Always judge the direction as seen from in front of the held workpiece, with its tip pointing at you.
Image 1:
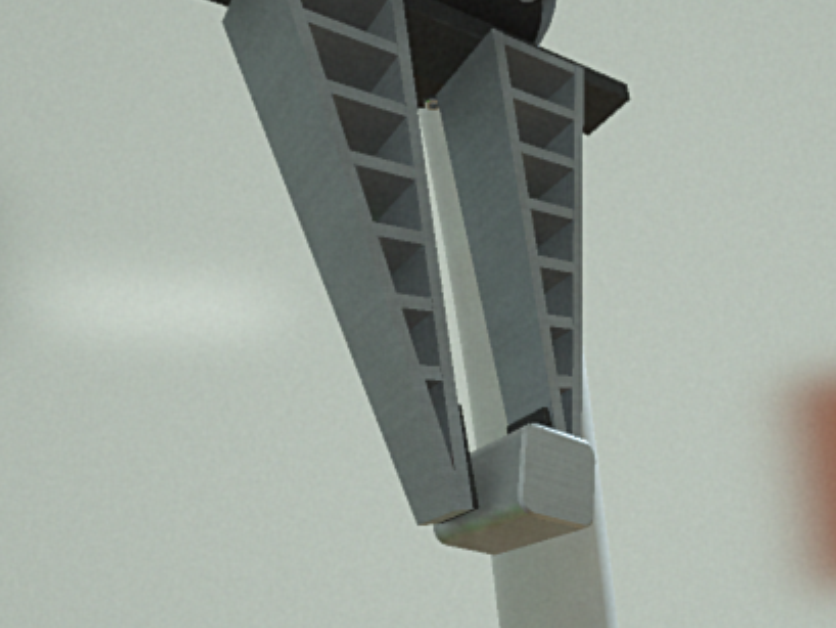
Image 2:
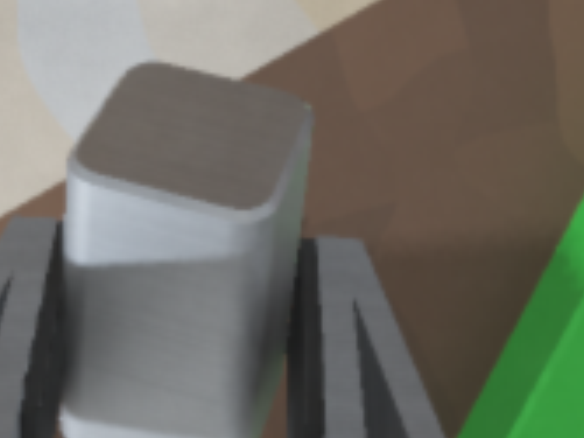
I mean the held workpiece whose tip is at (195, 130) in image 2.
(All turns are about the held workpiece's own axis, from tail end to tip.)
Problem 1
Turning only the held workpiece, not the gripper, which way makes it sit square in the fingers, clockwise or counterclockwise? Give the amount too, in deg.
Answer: counterclockwise, 16 degrees
